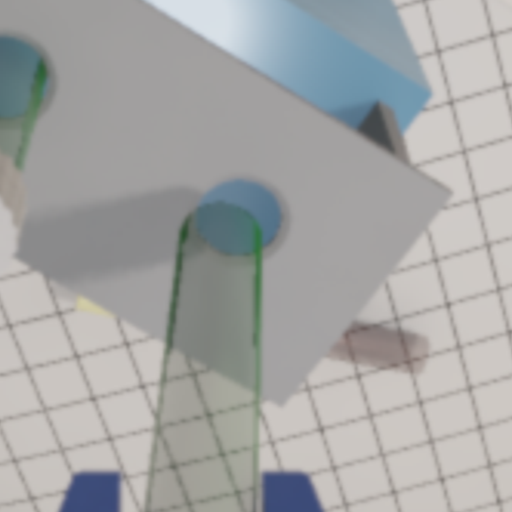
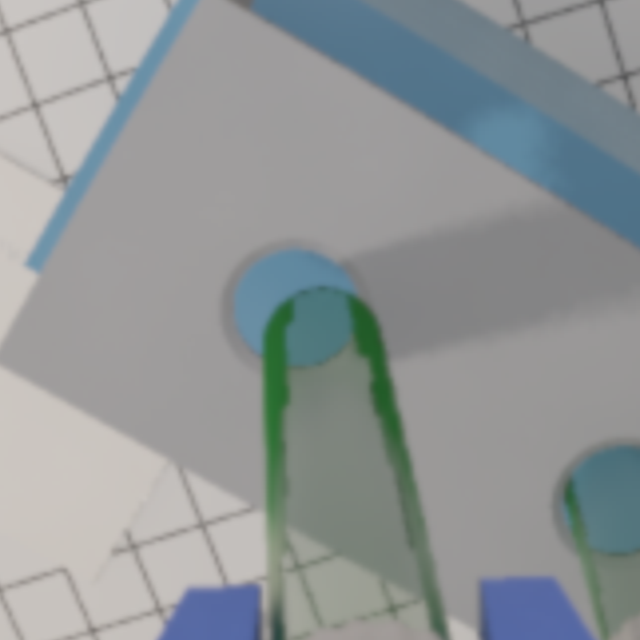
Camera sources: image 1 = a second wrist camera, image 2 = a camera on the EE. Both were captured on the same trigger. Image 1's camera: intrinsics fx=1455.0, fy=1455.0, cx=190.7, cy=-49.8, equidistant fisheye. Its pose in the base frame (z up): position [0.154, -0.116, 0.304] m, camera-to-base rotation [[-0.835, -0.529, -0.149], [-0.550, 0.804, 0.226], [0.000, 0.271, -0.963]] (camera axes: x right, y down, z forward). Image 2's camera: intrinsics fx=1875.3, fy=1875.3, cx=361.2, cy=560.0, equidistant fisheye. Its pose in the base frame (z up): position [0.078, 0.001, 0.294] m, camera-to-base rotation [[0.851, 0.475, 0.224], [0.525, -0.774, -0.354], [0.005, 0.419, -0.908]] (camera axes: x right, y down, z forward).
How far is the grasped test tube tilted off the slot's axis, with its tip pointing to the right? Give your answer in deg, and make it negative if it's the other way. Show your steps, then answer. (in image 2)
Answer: Tip at [322, 342]
50 mm back along its center line: [350, 571]
If it were straight, that would be at [311, 580]
The difference has a component of 38.1 px to the right
At about 15.27 px/mm, that's 38.1 / 15.27 = 2.5 mm
Its tail end leans asin(2.5 / 50) = 3° that way, so its tip points to the left
Answer: -3
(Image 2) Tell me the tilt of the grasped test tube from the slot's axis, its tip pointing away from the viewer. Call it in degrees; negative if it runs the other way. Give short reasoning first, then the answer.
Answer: If it were straight, the grasped test tube would be seen about 18° from end-on
It's seen about 18° from end-on
Its tail end leans 18 - 18 = 0°
Answer: 0
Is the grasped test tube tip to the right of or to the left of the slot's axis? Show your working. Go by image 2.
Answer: Tip at [322, 342], slot at [295, 312]
Gap along the axis ≈ 6.5 mm
Pushed straight in, it lands at [323, 321]
Its miss has a component of 28.3 px to the right
Scale that way ≈ 10.72 px/mm
Offset = 28.3 / 10.72 = 2.6 mm
Answer: right
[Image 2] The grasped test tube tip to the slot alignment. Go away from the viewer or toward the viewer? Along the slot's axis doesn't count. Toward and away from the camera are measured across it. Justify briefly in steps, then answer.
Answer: Image 2: tip at [322, 342], slot at [295, 312]
Image 1: tip at [220, 236], slot at [238, 221]
Let g be the gap along the axis, d the offset away from image 2's camera, and s the offset to the right in image 2
s ≈ 2.6 mm
In image 2 it looks 2.5 mm out along the axis: 0.3 g + 0.95 d - 0.02 s = 2.5
In image 1 it looks 1.9 mm out along the axis: 0.44 g - 0.88 d - 0.16 s = 1.9
Solving: g = 6.5 mm, d = 0.6 mm
Answer: toward
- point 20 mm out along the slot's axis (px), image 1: [243, 292]
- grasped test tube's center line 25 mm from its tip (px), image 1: [213, 335]
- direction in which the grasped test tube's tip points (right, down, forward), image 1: [0.05, -0.28, 0.96]
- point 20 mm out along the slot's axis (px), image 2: [289, 383]
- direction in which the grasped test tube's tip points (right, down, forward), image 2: [-0.06, -0.41, 0.91]
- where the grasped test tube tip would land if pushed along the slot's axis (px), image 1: [220, 214]
